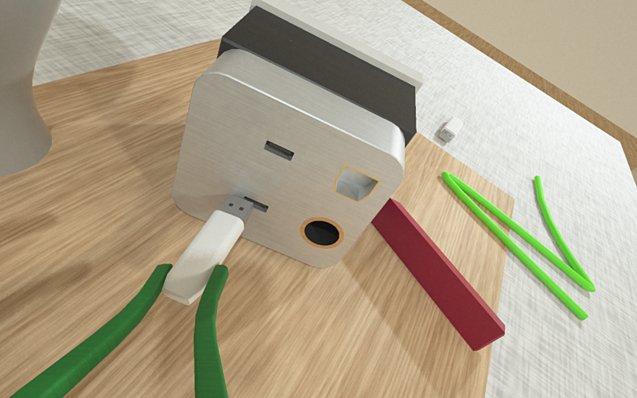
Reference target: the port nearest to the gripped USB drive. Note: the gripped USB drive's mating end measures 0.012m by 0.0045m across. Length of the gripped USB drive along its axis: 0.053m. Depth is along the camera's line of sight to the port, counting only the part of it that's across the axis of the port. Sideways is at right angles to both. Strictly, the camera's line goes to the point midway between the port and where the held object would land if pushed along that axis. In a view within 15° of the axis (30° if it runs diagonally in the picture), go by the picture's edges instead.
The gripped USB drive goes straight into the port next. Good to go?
No. Tilt the gripped USB drive's tail end 7° right and 9° towards the camera, pivoting on its tip. Turn it 15° clockwise, as seen from its tail end. Shift the gripped USB drive 6.1 mm right. Then slide it straight in.

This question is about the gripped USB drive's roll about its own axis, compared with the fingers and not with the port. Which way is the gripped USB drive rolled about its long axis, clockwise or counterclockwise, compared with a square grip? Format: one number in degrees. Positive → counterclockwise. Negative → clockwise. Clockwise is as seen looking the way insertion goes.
-8

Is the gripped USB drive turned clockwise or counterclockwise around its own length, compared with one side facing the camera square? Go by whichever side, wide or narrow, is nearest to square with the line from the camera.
counterclockwise
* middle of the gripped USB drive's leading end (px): (242, 201)
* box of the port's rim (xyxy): [241, 195, 269, 213]
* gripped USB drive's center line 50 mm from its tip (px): (180, 290)
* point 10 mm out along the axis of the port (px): (248, 218)
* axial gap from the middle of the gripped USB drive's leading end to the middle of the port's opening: 1.3 mm
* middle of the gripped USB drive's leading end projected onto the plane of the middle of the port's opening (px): (243, 199)
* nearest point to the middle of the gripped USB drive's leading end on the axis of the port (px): (254, 206)
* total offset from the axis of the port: 6.1 mm
